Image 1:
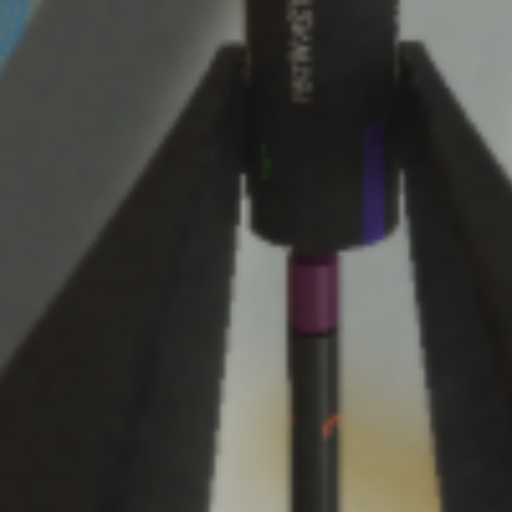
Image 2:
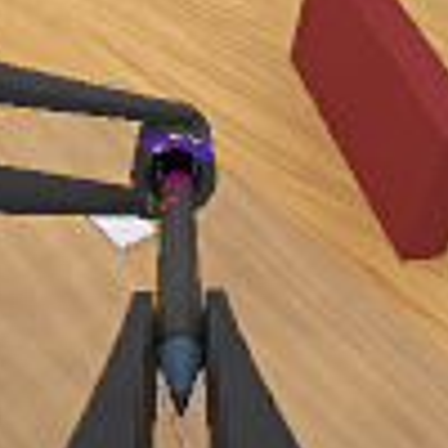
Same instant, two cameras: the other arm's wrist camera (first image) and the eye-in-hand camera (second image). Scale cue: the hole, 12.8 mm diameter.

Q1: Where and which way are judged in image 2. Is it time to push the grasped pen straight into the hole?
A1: Yes. It's lined up and straight, so slide it straight in.
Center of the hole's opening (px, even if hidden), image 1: x=322, y=222
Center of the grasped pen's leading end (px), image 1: x=313, y=249
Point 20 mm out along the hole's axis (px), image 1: x=324, y=362
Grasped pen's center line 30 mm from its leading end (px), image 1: x=315, y=451
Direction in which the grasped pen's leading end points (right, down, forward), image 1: [-0.01, -0.97, -0.23]
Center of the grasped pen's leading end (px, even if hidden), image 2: x=177, y=187
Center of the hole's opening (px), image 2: x=173, y=176
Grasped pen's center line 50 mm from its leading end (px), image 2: x=178, y=258
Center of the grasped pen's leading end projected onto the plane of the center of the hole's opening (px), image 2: x=177, y=182
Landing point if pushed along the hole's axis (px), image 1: x=313, y=219
